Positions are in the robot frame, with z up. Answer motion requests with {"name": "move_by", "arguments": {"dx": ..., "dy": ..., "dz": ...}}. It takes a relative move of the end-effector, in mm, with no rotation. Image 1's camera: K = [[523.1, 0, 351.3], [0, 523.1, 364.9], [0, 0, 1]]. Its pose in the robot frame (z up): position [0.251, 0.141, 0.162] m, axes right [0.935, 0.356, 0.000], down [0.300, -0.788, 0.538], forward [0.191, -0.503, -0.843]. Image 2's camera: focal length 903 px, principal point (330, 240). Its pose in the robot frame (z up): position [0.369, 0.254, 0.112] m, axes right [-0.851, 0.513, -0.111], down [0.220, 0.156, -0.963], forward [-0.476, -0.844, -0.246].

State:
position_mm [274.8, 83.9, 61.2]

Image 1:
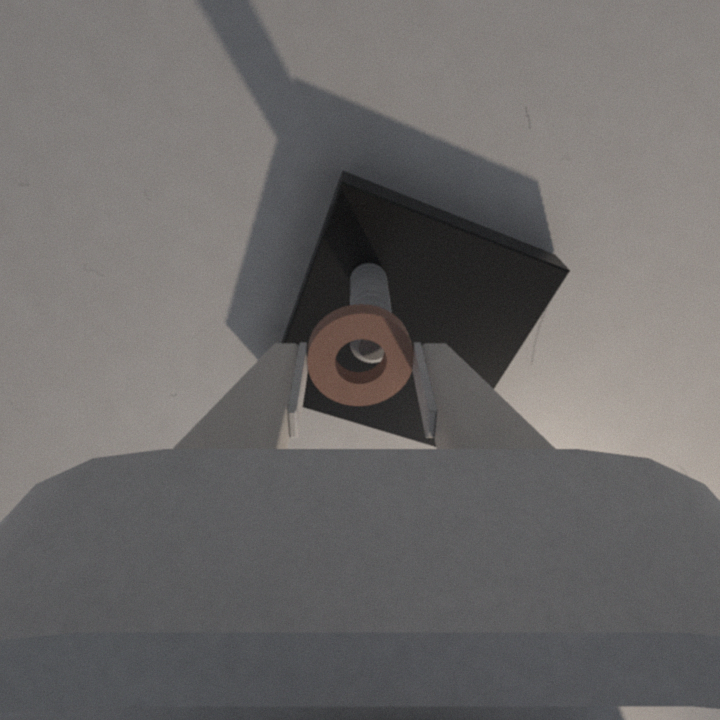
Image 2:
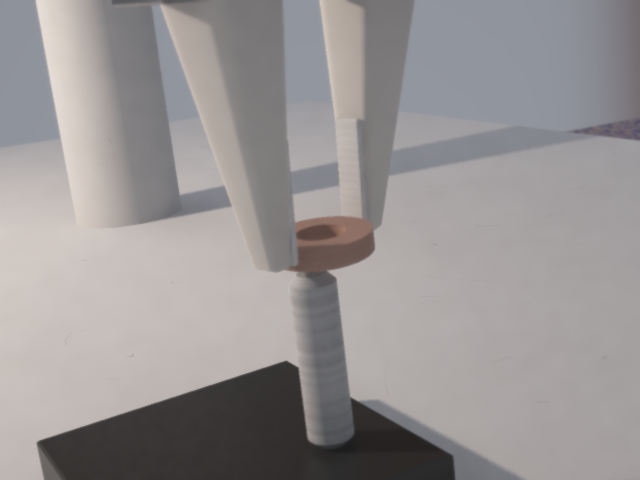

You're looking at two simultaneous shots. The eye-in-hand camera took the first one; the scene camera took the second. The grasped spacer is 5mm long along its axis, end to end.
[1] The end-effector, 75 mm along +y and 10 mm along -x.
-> {"name": "move_by", "arguments": {"dx": -10.0, "dy": 75.0, "dz": 0.0}}
